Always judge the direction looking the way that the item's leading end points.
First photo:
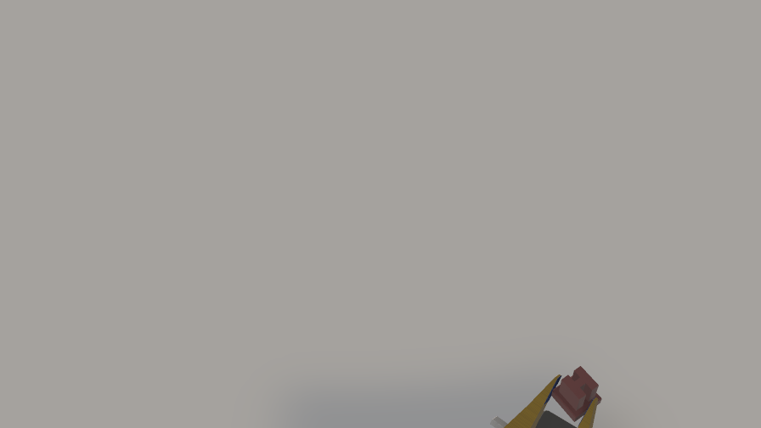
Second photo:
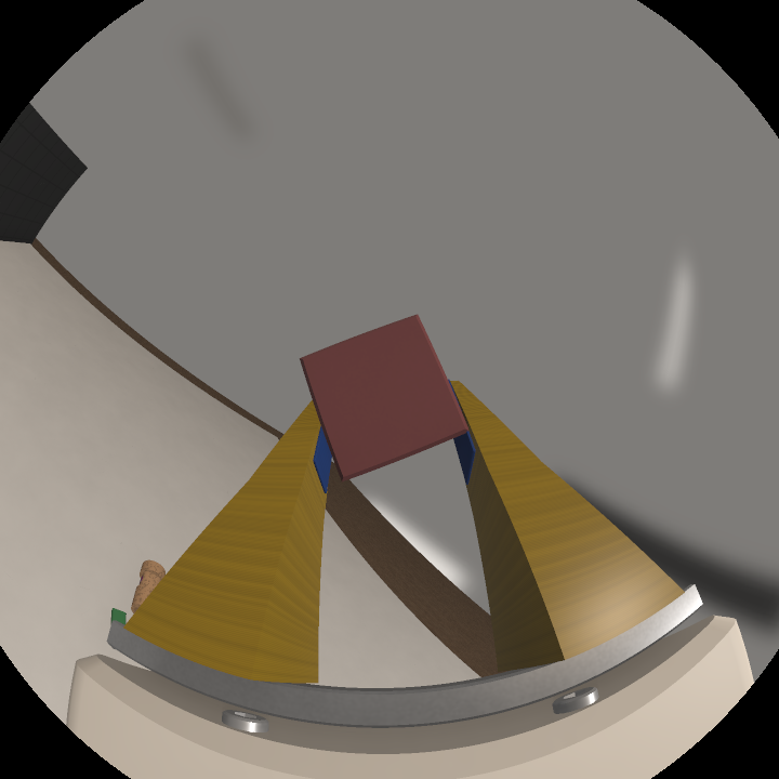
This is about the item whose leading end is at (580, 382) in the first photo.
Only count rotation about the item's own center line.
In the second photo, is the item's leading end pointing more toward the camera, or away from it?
away
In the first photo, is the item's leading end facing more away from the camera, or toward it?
toward
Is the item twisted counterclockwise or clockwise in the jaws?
counterclockwise
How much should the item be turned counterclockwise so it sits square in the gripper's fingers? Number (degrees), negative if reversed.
-17.8
